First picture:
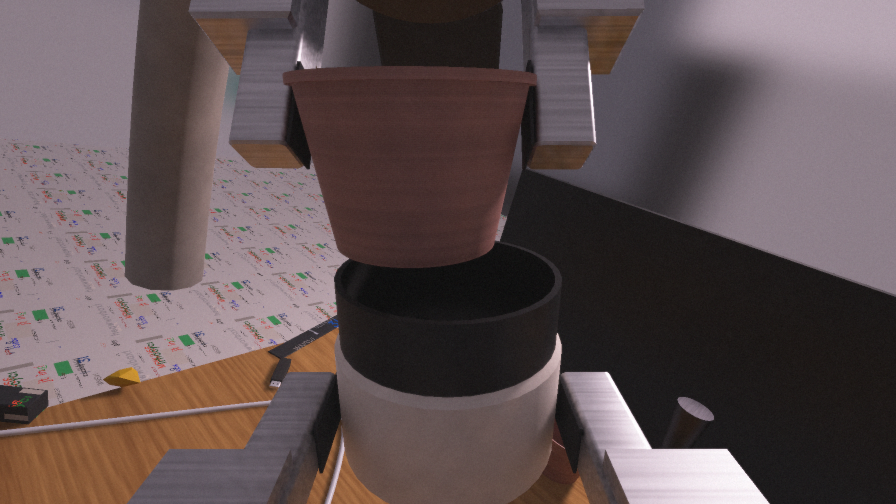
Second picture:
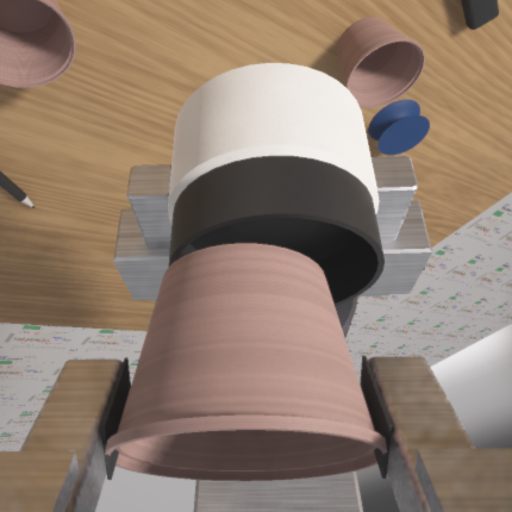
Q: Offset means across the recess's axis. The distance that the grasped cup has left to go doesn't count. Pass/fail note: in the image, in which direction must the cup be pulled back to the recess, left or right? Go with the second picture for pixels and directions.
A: Right
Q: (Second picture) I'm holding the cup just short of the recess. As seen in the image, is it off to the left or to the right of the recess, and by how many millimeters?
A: To the left, 8.1 mm
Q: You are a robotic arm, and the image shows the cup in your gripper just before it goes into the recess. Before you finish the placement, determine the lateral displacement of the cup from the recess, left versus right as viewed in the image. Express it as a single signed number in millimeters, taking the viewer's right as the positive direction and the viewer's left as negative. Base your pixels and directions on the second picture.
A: -8.1 mm
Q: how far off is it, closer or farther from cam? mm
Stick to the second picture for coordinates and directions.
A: closer, 5.4 mm
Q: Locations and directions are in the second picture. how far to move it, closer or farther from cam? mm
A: farther, 5.4 mm
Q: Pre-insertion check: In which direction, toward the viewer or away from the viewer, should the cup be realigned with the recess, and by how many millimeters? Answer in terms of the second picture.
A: Away from the viewer, 5.4 mm
